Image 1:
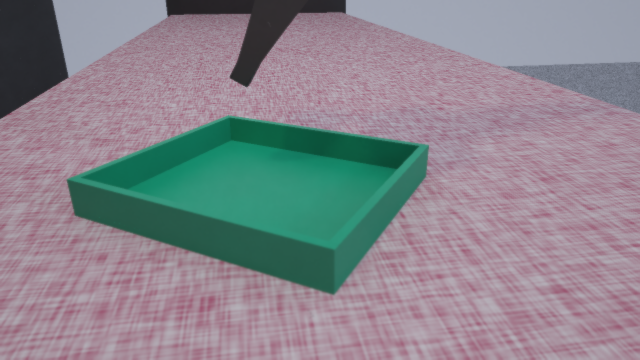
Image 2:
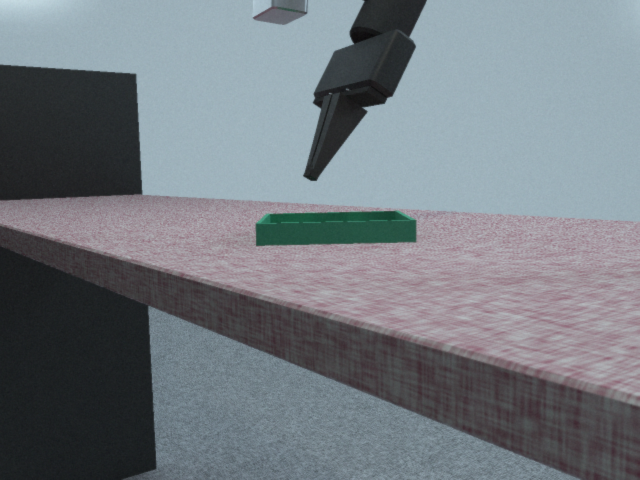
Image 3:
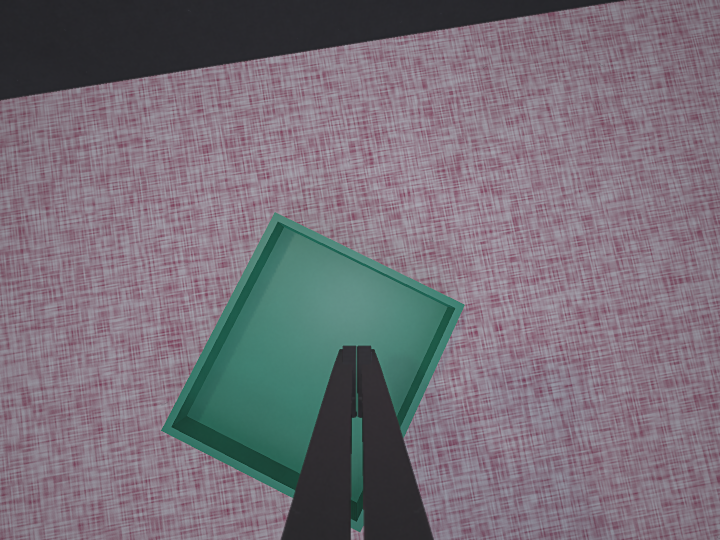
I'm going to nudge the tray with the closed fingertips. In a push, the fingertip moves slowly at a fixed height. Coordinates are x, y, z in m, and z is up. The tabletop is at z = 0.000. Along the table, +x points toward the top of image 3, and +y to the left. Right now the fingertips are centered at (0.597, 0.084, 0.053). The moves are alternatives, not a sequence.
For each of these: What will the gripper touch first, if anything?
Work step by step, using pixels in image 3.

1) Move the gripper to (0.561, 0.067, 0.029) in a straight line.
Path of the gripper's tip: (356, 354) to (391, 418)
Height above the table: 0.053 m to 0.029 m
Nothing is in the way.
Answer: Nothing

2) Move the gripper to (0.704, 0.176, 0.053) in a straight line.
Path of the gripper's tip: (356, 354) to (158, 119)
Height above the table: 0.053 m to 0.053 m
Nothing is in the way.
Answer: Nothing

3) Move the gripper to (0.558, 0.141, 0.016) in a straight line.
Path of the gripper's tip: (356, 354) to (252, 414)
Height above the table: 0.053 m to 0.016 m
Nothing is in the way.
Answer: Nothing
